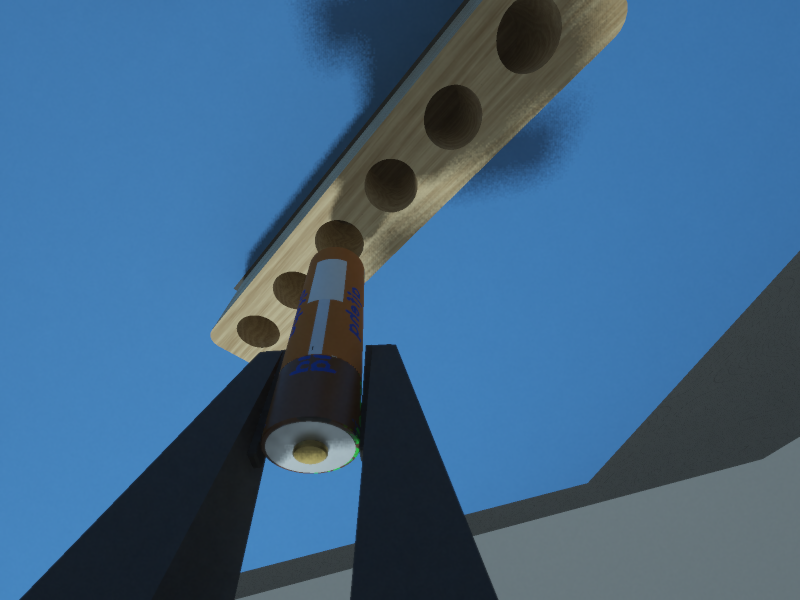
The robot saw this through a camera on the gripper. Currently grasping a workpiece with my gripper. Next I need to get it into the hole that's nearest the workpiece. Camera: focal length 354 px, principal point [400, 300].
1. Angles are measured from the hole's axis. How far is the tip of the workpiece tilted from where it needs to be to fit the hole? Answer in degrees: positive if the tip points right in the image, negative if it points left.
-2°
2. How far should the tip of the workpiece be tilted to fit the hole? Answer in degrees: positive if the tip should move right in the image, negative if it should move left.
+2°
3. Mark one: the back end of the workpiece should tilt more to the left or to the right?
left
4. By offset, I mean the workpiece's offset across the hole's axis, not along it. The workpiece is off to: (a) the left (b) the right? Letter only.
b
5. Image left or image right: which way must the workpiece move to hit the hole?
Image left
